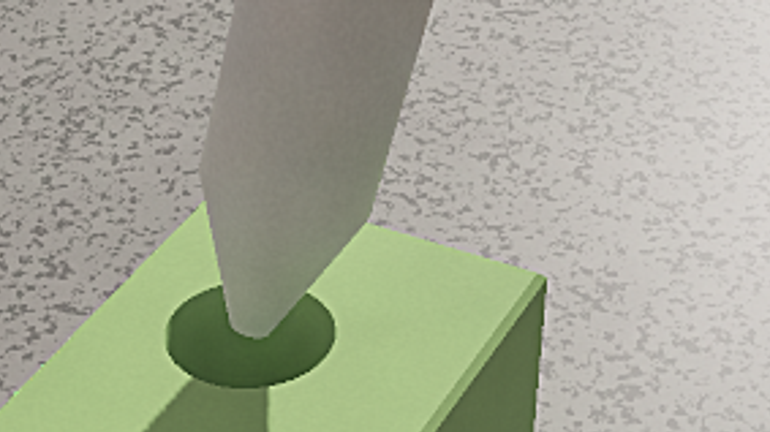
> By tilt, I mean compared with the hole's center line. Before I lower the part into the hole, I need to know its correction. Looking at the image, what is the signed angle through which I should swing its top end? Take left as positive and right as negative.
17°
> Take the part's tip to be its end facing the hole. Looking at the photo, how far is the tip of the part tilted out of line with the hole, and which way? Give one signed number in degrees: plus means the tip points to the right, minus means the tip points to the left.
-17°
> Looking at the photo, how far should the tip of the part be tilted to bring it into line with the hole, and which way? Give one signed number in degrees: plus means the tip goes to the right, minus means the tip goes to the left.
17°
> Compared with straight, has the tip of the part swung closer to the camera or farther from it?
closer
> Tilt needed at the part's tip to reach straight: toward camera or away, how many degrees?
Away, 7°
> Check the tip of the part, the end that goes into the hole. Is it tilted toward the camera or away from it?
Toward the camera
